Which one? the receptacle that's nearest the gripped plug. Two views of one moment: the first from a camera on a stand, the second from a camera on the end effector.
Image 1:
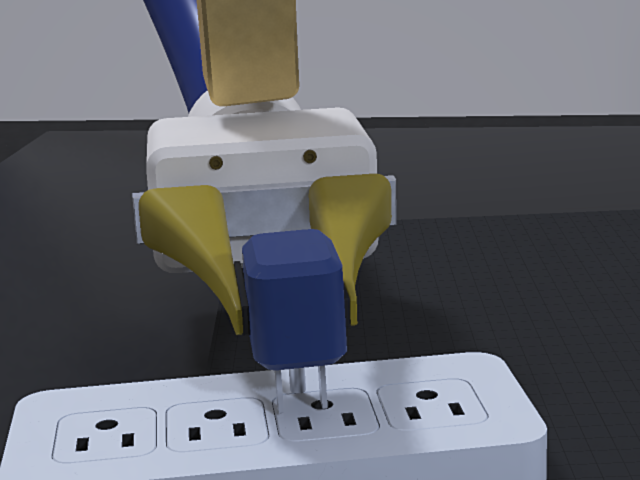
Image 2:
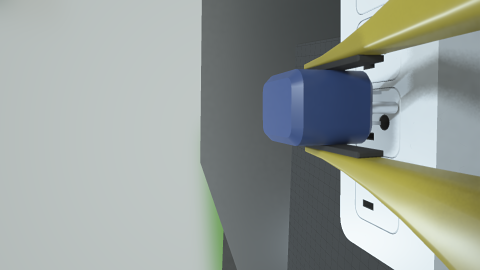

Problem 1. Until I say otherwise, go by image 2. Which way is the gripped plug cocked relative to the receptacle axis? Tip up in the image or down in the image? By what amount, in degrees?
1° down

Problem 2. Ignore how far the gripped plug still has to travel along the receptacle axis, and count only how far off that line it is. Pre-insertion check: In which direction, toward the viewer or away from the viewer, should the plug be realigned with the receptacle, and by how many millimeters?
Away from the viewer, 8.1 mm

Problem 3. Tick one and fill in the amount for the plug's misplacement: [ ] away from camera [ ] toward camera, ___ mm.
Toward camera, 8.1 mm

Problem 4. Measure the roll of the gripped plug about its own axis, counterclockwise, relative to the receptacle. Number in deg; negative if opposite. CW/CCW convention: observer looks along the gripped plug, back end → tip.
0

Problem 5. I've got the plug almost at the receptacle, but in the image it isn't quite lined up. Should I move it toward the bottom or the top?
bottom
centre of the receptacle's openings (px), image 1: (324, 413)
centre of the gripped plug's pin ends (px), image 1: (300, 399)
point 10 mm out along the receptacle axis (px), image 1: (323, 381)
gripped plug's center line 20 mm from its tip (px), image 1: (296, 336)
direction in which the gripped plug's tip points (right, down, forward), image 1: [0.06, 0.95, 0.30]
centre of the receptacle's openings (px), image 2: (375, 122)
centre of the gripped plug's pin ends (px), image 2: (385, 107)
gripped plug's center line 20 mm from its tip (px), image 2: (341, 107)
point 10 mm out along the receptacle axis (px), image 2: (355, 122)
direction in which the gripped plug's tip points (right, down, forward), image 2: [0.97, -0.02, 0.25]
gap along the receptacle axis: 1.3 mm
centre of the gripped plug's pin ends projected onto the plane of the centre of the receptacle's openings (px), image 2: (387, 107)
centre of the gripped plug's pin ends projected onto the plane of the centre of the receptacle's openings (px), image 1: (300, 403)
